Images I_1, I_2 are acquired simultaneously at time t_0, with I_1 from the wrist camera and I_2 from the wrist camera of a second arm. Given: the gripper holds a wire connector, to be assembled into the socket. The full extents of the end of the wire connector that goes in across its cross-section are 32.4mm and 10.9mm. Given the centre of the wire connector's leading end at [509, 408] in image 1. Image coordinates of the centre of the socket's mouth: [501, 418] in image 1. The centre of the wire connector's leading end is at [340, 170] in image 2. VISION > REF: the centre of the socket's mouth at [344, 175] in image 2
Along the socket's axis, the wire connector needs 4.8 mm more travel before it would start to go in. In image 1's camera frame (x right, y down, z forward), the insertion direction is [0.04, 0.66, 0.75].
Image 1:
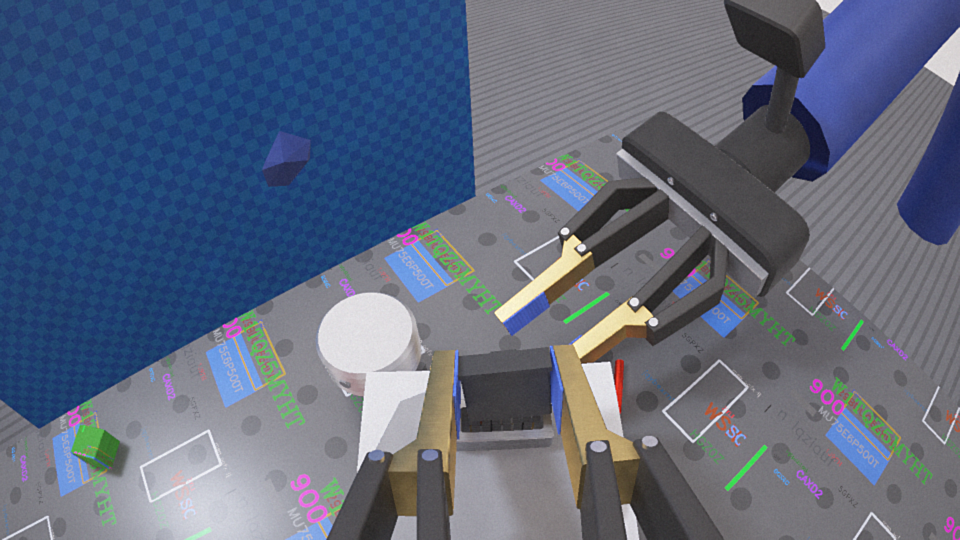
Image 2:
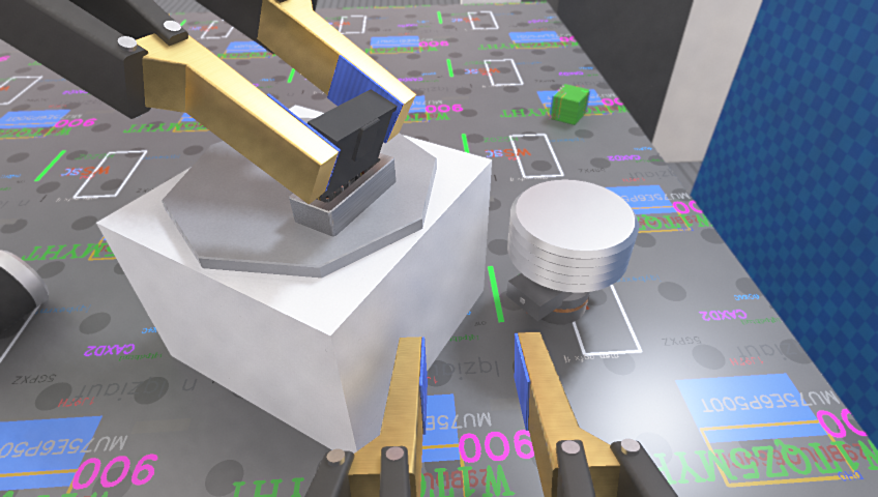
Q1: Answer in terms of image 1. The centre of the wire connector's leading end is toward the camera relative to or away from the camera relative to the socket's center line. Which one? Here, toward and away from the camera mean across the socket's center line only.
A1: away
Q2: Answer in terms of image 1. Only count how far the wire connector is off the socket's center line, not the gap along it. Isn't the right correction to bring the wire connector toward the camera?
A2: Yes
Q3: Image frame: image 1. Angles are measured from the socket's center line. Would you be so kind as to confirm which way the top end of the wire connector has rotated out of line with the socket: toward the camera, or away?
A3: Away
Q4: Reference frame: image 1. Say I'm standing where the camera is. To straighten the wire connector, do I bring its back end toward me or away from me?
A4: Toward
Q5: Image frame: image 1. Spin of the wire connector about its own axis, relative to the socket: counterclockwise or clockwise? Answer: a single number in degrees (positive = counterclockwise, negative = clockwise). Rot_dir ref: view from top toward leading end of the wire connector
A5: 0
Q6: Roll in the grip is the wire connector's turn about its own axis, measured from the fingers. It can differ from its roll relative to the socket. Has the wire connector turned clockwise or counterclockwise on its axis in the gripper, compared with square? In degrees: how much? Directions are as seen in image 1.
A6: clockwise, 1°
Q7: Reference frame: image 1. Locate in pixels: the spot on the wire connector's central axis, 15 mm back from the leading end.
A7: [506, 381]
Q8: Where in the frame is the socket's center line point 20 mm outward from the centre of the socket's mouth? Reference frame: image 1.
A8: [502, 396]
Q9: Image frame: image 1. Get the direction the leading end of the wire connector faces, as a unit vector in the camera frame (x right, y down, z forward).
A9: [0.13, 0.86, 0.49]
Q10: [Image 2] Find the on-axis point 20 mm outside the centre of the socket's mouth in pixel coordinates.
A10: [336, 126]
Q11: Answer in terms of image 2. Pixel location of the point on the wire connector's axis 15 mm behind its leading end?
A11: [349, 137]
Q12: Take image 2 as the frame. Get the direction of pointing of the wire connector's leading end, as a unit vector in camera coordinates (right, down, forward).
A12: [-0.32, 0.65, 0.69]
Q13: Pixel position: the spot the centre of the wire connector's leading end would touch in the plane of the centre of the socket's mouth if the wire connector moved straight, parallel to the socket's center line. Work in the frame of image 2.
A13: [342, 181]
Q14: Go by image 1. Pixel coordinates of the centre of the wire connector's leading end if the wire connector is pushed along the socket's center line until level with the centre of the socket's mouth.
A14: [509, 413]
